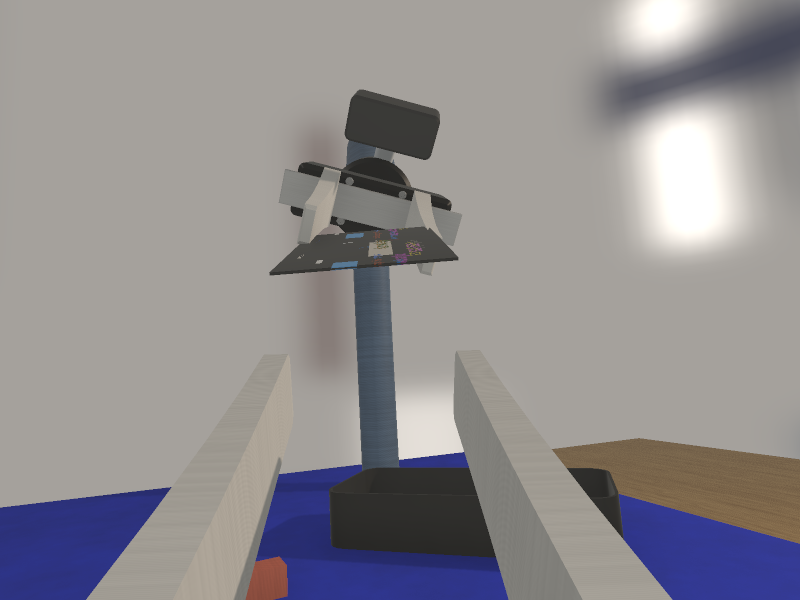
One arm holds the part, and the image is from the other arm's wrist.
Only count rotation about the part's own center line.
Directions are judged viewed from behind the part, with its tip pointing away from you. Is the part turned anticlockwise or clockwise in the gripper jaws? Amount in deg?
clockwise, 19°
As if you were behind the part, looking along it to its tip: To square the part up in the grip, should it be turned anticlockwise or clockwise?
anticlockwise
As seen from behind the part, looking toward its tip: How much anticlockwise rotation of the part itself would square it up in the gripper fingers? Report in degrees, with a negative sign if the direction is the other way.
19
